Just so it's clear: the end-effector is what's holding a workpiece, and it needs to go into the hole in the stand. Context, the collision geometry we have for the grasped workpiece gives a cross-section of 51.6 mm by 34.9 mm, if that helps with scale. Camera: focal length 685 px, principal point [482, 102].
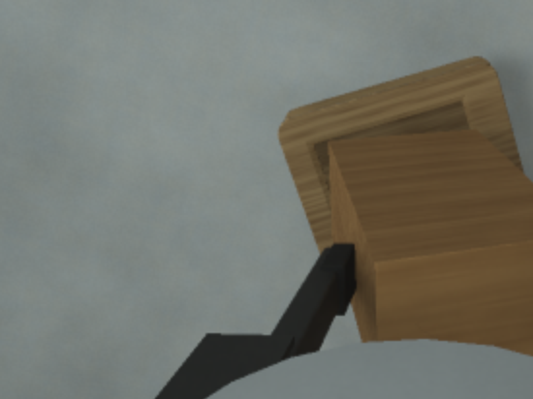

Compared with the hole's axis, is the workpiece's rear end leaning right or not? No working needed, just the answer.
Yes
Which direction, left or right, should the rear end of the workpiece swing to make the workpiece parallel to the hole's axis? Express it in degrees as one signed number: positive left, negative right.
11
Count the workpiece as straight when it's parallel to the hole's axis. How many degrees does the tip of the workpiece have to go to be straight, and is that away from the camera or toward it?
3°, away from the camera
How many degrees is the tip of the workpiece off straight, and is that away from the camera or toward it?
3°, toward the camera
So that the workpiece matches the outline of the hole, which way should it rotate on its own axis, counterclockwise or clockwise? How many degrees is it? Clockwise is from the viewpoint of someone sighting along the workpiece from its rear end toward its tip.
16° counterclockwise
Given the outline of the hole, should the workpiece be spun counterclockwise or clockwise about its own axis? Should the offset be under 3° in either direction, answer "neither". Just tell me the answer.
Counterclockwise
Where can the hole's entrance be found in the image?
[403, 171]
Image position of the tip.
[405, 181]
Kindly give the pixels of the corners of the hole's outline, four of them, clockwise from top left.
[312, 145], [462, 101], [489, 196], [346, 240]
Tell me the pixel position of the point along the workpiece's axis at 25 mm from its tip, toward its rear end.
[422, 210]
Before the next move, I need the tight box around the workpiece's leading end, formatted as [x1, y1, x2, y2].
[328, 128, 476, 236]
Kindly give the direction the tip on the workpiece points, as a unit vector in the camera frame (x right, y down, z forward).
[-0.33, -0.26, 0.91]
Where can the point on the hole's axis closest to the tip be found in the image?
[403, 178]
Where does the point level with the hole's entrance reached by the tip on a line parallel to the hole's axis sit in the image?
[404, 174]
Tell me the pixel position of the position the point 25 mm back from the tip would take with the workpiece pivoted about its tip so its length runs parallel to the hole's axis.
[406, 208]
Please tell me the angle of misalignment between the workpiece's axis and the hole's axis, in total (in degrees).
12
